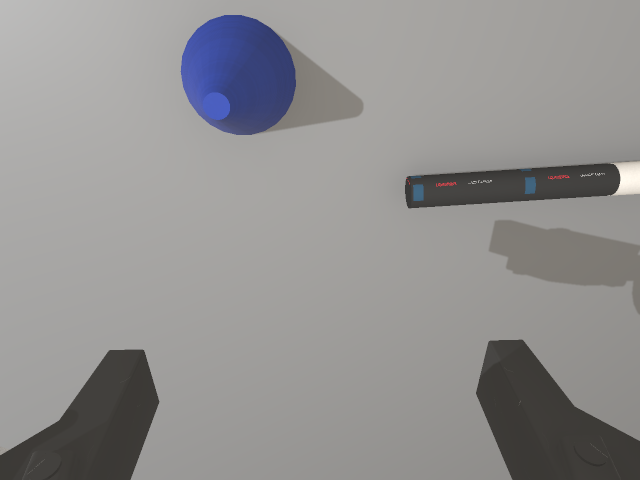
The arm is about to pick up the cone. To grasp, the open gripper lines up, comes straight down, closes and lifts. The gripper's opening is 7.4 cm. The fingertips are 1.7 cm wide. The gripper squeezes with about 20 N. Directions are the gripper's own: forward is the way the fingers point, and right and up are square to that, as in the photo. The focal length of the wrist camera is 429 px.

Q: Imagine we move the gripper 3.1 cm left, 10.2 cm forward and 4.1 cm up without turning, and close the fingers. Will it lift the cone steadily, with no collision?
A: Yes.

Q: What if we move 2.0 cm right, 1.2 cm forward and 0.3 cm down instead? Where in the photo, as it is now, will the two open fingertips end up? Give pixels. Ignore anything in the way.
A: (251, 347) and (544, 340)

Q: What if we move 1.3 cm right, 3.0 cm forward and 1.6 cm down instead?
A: (238, 336) and (482, 330)

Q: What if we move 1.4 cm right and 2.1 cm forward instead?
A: (230, 315) and (507, 309)
